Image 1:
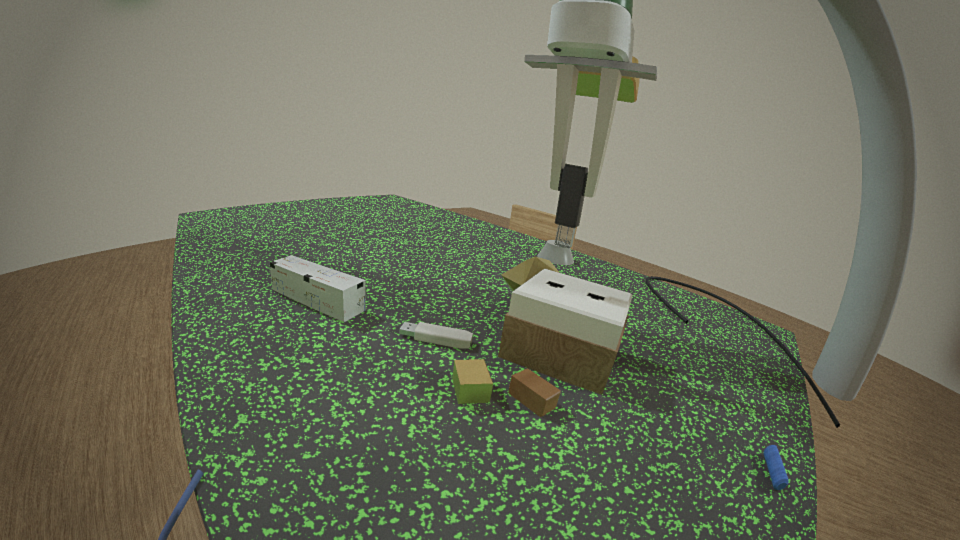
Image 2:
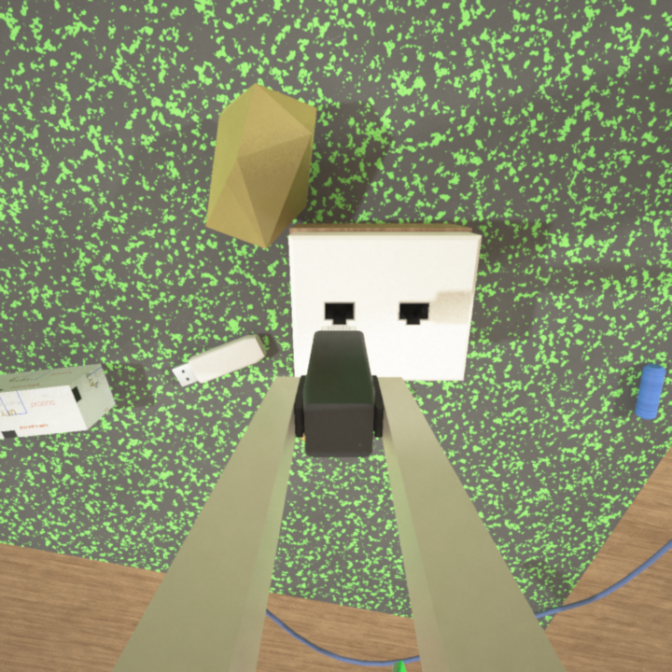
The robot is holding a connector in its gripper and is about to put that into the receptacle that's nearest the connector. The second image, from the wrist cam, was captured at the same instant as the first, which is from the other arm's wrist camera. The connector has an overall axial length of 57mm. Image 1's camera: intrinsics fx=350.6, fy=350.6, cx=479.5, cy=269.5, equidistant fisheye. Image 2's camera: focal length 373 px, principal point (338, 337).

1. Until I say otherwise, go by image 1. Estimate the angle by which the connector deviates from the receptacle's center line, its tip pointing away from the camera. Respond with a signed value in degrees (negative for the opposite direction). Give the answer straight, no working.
0

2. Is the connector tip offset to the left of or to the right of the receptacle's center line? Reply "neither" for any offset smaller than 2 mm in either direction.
neither

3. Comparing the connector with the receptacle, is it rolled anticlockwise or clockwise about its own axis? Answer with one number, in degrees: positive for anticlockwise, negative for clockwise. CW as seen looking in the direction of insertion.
0
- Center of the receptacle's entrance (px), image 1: (555, 284)
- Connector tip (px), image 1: (563, 245)
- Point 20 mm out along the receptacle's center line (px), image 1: (560, 258)
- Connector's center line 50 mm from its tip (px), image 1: (575, 175)
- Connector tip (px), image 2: (339, 334)
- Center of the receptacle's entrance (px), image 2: (339, 311)
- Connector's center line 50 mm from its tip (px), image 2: (338, 413)
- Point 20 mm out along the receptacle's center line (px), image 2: (339, 326)
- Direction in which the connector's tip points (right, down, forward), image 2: [0.00, -0.35, 0.94]
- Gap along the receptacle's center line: 29 mm
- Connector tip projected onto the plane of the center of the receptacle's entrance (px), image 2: (339, 310)
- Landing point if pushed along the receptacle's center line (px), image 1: (555, 284)
